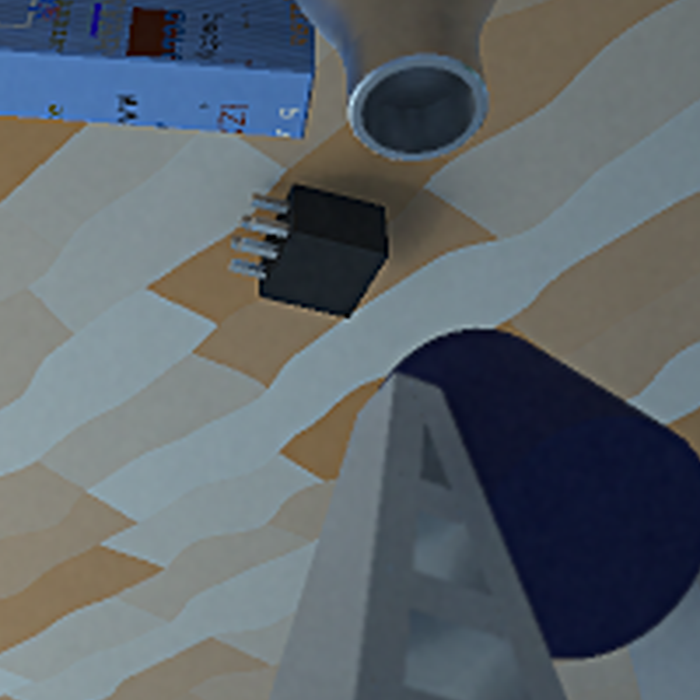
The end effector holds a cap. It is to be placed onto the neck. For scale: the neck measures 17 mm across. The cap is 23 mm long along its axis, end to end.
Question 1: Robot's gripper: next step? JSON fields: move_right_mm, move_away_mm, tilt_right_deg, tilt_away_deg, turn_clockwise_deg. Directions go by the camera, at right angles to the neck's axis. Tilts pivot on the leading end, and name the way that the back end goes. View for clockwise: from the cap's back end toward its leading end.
{"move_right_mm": -0.3, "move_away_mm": -3.3, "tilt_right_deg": -24, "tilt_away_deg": 27, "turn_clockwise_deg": 0}
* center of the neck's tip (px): (418, 111)
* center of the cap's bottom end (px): (463, 431)
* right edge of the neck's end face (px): (489, 100)
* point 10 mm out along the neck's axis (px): (425, 165)
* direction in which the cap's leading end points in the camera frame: [-0.21, -0.25, 0.95]
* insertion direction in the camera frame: [0.08, -0.72, 0.69]
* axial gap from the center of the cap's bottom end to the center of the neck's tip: 45.8 mm
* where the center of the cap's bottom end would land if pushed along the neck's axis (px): (423, 131)
